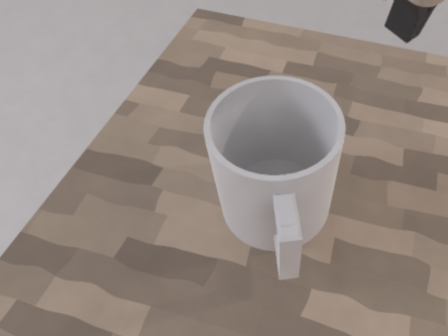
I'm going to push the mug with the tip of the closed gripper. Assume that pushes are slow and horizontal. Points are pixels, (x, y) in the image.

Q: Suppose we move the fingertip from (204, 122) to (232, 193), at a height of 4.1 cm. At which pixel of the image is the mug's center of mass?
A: (276, 180)

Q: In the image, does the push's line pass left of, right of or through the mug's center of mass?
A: Left of it

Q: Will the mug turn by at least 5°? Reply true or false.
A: true
